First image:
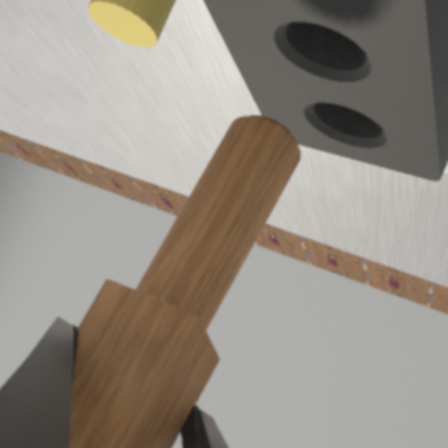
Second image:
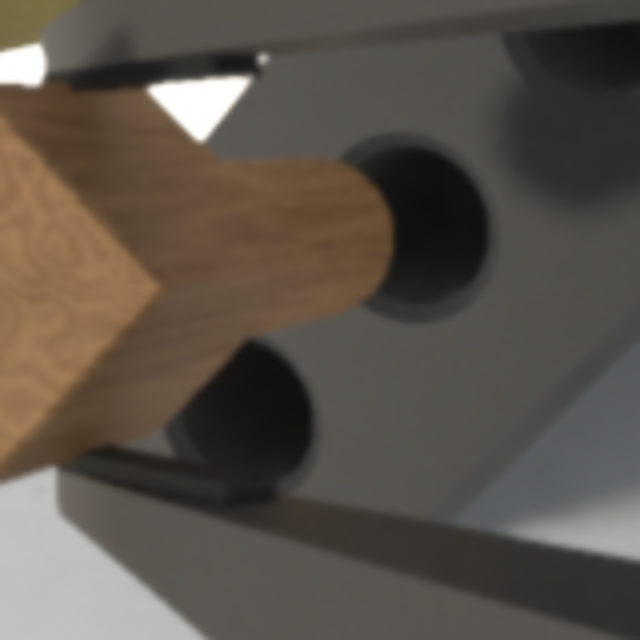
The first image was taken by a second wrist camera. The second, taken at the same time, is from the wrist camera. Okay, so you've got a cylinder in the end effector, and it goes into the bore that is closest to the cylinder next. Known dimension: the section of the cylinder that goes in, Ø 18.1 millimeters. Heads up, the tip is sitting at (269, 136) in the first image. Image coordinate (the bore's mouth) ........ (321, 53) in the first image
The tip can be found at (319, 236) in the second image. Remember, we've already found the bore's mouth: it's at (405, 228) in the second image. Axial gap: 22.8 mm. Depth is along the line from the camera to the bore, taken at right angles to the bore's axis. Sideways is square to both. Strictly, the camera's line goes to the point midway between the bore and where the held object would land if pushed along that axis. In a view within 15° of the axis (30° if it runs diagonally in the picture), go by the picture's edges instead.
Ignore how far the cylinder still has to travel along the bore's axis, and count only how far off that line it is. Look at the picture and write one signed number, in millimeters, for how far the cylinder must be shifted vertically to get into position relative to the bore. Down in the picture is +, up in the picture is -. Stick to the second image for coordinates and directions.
+3.2 mm
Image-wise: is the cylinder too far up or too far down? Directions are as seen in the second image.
Too far up
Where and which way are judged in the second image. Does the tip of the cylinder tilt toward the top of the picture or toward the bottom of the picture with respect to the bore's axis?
down
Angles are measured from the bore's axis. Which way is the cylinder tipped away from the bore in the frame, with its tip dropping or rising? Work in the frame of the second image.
dropping
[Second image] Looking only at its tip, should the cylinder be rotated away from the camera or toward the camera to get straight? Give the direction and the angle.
Toward the camera, 11.4°
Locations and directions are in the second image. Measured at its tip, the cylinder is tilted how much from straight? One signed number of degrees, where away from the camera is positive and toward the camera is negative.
+11.4°
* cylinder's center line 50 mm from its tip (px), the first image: (166, 317)
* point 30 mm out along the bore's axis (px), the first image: (268, 171)
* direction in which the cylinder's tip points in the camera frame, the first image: [0.48, -0.86, 0.18]
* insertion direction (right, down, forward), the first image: [0.41, -0.91, -0.02]
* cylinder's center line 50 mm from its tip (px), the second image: (155, 259)
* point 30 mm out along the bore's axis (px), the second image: (295, 278)
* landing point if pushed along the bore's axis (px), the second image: (401, 201)
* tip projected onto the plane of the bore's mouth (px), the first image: (309, 45)
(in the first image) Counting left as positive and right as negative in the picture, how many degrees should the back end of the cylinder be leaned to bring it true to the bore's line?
-4.6°
